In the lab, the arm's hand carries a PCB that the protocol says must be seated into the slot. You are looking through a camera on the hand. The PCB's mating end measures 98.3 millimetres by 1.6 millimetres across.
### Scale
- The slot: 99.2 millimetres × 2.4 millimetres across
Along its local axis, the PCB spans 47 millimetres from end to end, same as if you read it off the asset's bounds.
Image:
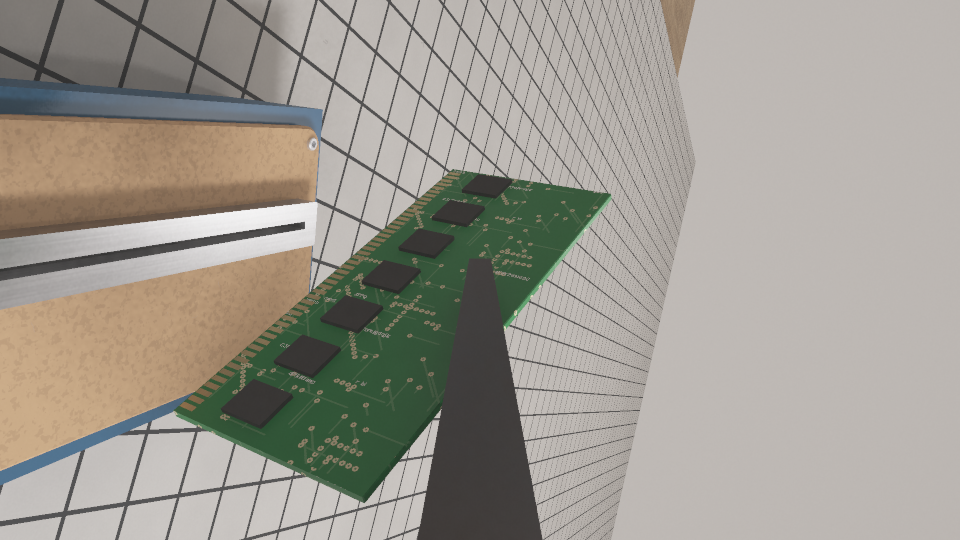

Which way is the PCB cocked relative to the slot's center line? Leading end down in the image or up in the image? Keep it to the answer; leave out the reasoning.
up
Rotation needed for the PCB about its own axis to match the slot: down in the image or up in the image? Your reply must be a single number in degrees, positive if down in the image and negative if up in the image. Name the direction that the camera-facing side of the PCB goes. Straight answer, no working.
-27
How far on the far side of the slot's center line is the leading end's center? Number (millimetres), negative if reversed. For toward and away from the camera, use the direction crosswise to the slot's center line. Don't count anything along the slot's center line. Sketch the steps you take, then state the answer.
Leading end at [339, 269], slot at [186, 244]
Gap along the axis ≈ 44.9 mm
Pushed straight in, it lands at [191, 236]
Its miss has a component of 3.2 px away from the camera
Scale that way ≈ 2.86 px/mm
Offset = 3.2 / 2.86 = 1.1 mm
Answer: 1.1
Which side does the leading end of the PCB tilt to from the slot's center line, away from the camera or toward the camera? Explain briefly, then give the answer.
If it were straight, the PCB would be seen about 58° from end-on
It's seen about 50° from end-on
Its back end leans 58 - 50 = 8° toward the camera, so its leading end points away from the camera
Answer: away
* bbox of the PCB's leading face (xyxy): [182, 173, 448, 407]
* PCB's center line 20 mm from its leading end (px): [407, 287]
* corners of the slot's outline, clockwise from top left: [1, 268], [301, 222], [301, 229], [1, 280]
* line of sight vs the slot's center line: 47°
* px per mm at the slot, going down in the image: 3.9
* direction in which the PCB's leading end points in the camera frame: [-0.84, -0.20, 0.50]
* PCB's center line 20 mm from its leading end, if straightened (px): [414, 287]
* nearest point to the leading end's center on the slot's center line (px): [334, 279]
